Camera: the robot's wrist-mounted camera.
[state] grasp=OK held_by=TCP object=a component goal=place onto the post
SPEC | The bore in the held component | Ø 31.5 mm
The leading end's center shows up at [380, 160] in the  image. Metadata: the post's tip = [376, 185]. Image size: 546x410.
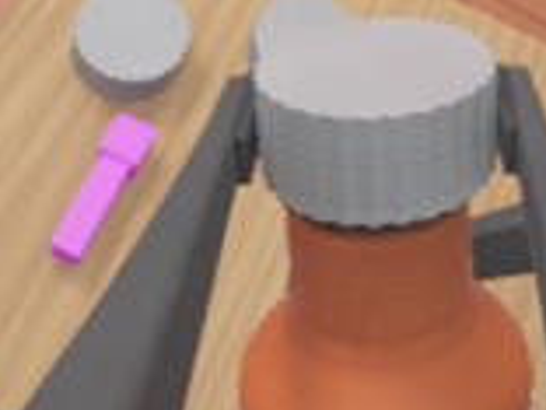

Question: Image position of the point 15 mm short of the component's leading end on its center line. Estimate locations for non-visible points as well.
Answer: [376, 73]
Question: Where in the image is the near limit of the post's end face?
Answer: [379, 237]
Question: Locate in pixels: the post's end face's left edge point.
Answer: [287, 191]
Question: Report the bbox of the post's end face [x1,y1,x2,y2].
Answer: [287, 141, 465, 237]
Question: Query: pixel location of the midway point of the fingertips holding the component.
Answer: [379, 87]
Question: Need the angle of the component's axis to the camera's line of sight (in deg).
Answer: 61°
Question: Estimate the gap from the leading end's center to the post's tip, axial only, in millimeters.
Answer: 4.3 mm
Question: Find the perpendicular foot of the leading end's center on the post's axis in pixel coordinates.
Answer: [375, 161]
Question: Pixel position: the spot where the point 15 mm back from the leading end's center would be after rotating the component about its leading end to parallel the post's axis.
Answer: [376, 73]
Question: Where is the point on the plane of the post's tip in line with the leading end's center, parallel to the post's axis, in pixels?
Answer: [381, 184]
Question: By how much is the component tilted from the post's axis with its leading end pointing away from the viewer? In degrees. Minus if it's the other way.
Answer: -1
